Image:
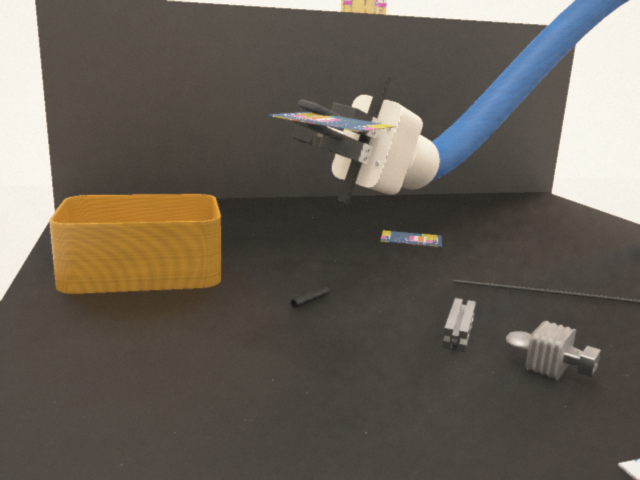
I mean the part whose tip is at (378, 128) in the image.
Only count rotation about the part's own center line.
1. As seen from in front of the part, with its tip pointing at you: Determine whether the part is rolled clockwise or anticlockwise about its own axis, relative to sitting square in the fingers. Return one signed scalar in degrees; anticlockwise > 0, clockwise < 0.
17
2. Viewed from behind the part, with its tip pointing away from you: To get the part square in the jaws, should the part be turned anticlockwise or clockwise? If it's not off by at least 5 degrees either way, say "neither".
Anticlockwise
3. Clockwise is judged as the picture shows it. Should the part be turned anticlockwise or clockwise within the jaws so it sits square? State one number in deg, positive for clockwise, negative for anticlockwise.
17
